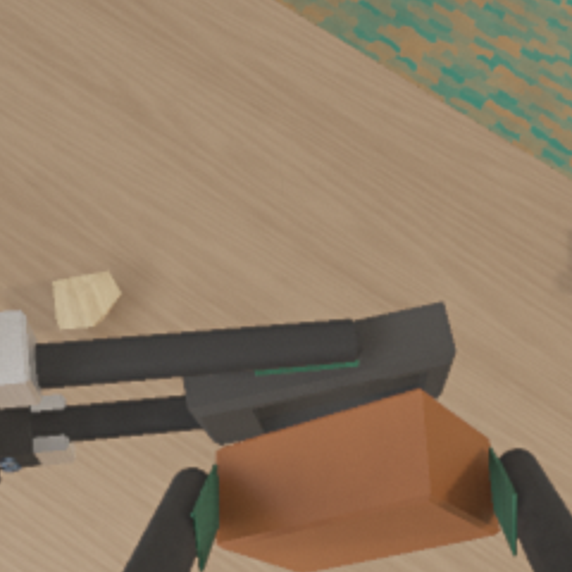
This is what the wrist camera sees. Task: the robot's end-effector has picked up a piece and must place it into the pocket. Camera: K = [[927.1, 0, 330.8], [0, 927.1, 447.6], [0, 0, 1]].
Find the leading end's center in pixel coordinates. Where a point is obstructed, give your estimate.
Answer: [352, 440]
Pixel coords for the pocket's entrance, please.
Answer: [341, 404]
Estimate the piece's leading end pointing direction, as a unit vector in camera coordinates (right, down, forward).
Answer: [-0.04, -0.93, 0.37]
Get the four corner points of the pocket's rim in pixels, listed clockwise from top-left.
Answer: [252, 409], [428, 371], [421, 399], [263, 433]
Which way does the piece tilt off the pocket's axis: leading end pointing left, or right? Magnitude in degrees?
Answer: 9° right
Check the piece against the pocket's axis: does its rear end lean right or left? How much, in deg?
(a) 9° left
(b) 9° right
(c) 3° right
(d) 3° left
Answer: a
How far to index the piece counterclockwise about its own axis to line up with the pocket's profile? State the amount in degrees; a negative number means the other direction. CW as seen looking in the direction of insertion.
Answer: -30
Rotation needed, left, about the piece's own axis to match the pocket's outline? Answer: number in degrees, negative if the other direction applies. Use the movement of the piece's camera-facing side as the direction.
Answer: -30
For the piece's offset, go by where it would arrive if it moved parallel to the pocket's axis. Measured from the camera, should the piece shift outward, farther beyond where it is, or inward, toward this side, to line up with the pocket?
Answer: Outward
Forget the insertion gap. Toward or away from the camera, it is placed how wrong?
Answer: Too much toward the camera
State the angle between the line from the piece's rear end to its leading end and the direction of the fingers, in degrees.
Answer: 51
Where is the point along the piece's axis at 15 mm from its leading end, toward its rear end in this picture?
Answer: [356, 513]
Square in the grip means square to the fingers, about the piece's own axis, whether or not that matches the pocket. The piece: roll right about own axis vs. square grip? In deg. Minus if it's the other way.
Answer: -30
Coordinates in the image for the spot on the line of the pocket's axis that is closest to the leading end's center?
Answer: [360, 491]
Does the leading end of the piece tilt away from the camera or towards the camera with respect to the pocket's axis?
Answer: away
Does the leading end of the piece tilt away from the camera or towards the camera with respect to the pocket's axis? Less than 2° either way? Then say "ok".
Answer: away
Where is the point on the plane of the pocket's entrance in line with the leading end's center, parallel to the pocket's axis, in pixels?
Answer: [326, 324]
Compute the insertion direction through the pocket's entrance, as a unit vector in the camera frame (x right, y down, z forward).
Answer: [-0.21, -0.96, 0.20]
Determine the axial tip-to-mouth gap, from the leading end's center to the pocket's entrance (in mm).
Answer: 24.8
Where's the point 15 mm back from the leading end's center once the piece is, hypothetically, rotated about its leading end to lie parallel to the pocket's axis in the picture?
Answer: [369, 514]
